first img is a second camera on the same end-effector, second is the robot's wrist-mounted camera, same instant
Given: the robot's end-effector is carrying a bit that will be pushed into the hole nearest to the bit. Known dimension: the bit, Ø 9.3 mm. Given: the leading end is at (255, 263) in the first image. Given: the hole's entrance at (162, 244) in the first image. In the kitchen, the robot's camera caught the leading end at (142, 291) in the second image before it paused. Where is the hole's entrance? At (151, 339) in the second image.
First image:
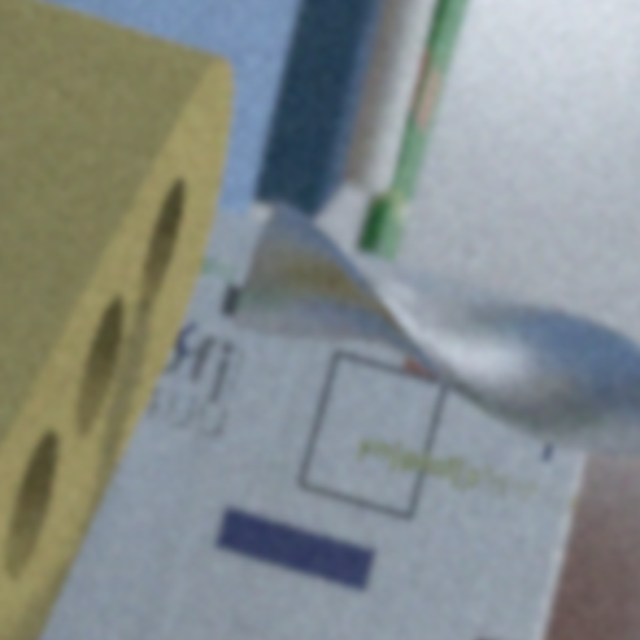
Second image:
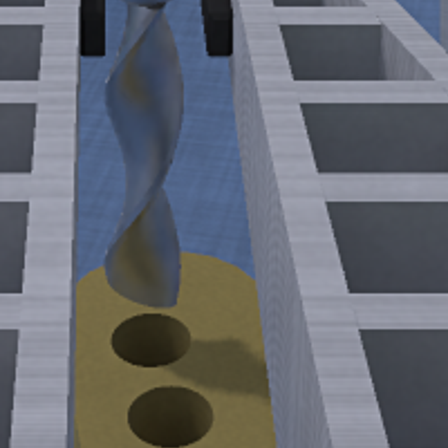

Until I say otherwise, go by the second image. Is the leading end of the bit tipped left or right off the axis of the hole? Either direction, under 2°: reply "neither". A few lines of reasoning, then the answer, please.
Leading end at (142, 291)
30 mm back along its center line: (144, 75)
If it were straight, that would be at (132, 66)
The difference has a component of 11.7 px right
At about 8.6 px/mm, that's 11.7 / 8.6 = 1.4 mm
Its back end leans asin(1.4 / 30) = 3° that way, so its leading end points left
Final answer: Left

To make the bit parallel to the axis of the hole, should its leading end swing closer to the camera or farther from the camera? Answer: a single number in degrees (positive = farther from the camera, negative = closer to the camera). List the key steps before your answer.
If it were straight, the bit would be seen about 54° from end-on
It's seen about 50° from end-on
Its back end leans 54 - 50 = 4° closer to the camera, so its leading end points farther from the camera
Final answer: -4

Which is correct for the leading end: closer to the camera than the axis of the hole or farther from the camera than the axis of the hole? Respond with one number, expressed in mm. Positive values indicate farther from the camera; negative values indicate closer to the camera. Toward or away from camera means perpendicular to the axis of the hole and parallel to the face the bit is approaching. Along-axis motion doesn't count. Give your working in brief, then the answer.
The second image: leading end at (142, 291), hole at (151, 339)
The first image: leading end at (255, 263), hole at (162, 244)
Let g be the gap along the axis, d the offset away from the second image's camera, and s the offset to the right in the second image
s ≈ -0.9 mm
In the second image it looks 5.4 mm out along the axis: 0.79 g + 0.61 d = 5.4
In the first image it looks 6.6 mm out along the axis: 0.98 g + 0.16 d + 0.11 s = 6.6
Solving: g = 6.8 mm, d = 0.0 mm
Final answer: 0.0
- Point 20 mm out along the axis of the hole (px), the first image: (435, 327)
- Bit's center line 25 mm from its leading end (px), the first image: (595, 390)
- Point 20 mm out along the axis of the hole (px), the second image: (144, 193)
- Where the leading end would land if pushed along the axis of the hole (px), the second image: (144, 340)
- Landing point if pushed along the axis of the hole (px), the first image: (163, 234)
